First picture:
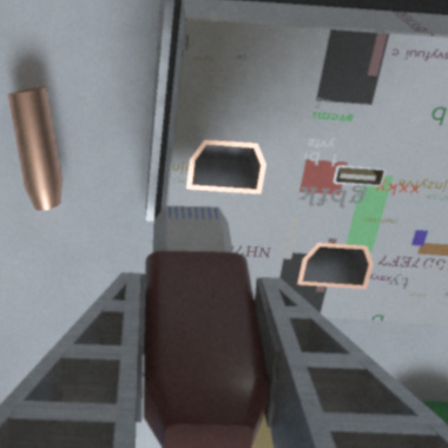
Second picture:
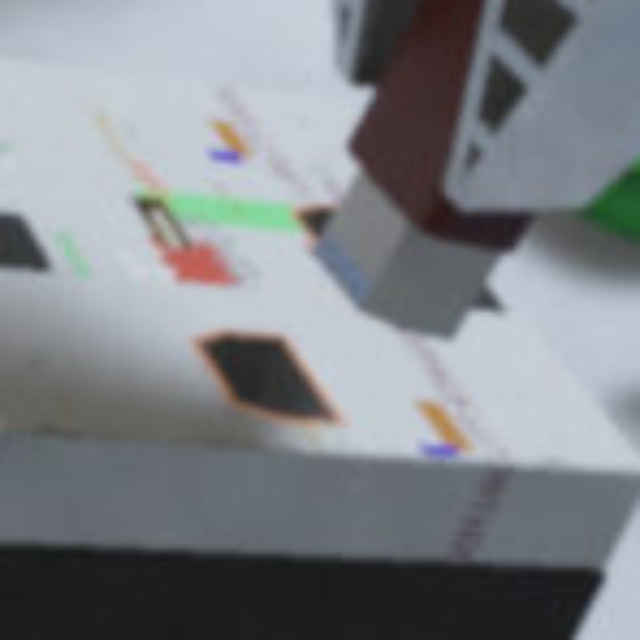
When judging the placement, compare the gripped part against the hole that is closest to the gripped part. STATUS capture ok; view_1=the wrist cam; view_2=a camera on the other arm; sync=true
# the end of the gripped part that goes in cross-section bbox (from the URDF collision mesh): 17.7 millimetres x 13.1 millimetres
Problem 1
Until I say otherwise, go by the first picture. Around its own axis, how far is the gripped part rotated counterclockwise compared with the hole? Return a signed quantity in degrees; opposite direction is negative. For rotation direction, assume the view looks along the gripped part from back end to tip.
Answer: 2.8
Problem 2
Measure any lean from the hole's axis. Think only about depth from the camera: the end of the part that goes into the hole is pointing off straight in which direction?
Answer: Toward the camera
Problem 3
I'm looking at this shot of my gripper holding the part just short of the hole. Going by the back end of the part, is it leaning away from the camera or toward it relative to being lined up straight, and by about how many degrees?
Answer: Away from the camera, 7.9°
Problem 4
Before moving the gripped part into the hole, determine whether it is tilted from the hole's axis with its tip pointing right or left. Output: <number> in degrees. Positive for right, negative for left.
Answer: 0.9
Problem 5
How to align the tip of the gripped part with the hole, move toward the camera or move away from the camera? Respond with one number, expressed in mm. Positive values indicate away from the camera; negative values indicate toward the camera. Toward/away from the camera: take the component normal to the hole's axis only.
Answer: 0
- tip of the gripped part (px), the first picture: [190, 225]
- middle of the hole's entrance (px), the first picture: [227, 166]
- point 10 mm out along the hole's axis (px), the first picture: [232, 190]
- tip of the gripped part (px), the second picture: [375, 292]
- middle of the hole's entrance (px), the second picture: [263, 375]
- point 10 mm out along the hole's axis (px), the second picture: [290, 311]
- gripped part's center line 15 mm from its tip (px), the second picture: [433, 189]
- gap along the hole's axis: 21 mm
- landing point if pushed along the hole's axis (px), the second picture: [317, 429]
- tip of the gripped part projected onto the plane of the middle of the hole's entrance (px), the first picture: [185, 172]
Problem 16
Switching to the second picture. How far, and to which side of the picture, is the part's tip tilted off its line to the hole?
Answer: 5.8° to the left
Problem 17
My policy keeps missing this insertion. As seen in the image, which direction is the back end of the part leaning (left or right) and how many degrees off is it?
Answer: Right, 5.8 degrees
